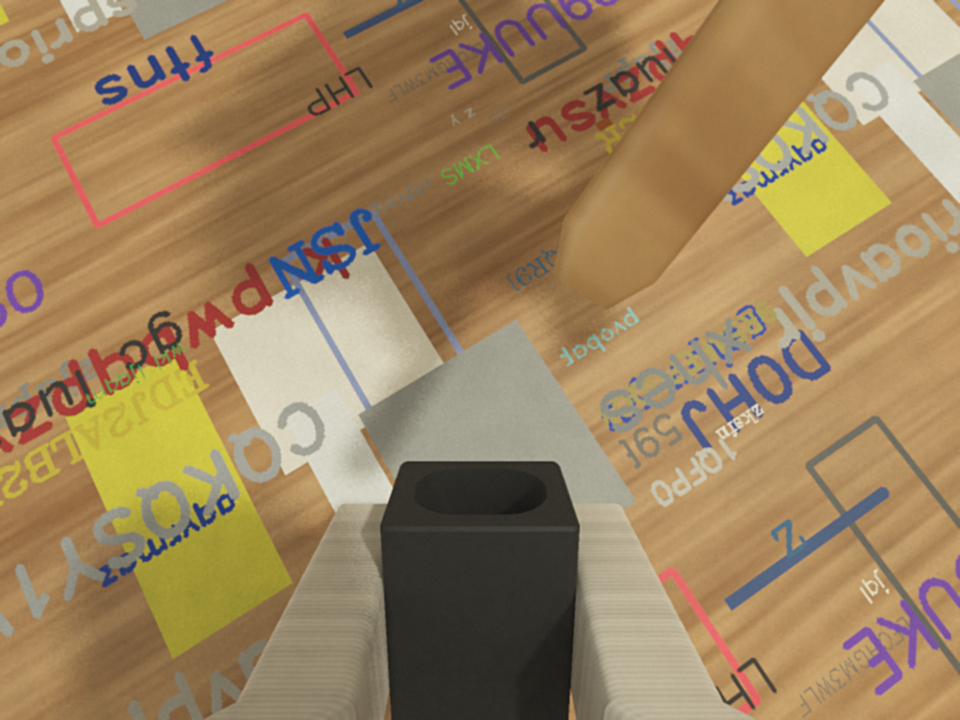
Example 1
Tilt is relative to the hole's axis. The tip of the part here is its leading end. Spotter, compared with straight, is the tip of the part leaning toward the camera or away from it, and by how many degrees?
Away from the camera, 5°

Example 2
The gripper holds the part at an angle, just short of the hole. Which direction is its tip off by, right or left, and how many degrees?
Left, 34 degrees

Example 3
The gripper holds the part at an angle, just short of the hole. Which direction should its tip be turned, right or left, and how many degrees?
Right, 34 degrees

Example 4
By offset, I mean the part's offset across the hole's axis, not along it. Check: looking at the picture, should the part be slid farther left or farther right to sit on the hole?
Farther left

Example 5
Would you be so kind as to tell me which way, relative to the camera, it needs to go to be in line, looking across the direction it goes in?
Away from the camera

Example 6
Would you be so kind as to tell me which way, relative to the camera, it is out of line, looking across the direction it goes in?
Toward the camera
